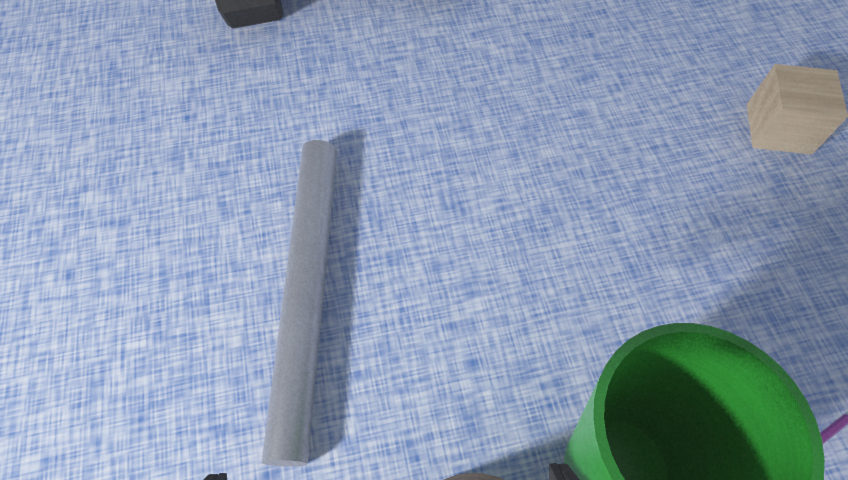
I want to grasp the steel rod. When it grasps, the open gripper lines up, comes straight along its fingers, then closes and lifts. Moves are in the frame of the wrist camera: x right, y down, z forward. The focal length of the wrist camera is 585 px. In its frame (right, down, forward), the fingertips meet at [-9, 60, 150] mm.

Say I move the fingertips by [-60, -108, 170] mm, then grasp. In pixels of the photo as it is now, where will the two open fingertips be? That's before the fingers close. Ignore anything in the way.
[223, 154] and [373, 150]

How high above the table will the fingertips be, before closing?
44 mm

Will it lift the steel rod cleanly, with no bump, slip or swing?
No.

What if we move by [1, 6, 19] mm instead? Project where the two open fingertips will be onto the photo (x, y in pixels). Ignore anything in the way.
[254, 473] and [538, 465]

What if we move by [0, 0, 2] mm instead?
[230, 478] and [547, 468]

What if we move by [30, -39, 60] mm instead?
[366, 303] and [595, 296]

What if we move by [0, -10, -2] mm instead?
[225, 442] and [550, 432]

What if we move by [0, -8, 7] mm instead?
[236, 438] and [543, 429]
